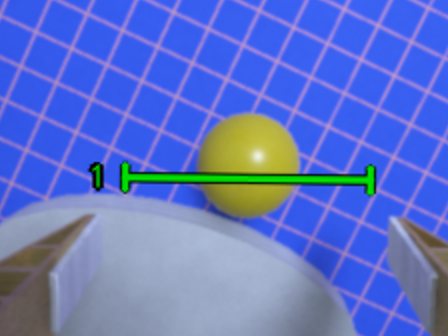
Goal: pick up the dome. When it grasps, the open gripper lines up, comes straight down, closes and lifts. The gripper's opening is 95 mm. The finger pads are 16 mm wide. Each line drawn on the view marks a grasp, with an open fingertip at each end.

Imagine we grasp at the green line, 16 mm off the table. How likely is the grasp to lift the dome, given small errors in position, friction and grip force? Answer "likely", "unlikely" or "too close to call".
unlikely
